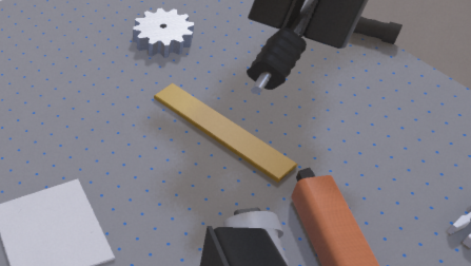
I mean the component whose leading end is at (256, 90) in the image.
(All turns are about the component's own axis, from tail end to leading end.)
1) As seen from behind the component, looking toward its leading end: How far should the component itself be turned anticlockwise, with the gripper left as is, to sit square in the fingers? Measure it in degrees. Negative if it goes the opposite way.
-28

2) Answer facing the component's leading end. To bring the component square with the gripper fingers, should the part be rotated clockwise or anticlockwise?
Anticlockwise

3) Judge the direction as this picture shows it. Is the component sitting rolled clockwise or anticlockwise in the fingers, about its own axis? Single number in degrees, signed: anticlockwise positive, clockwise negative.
-28
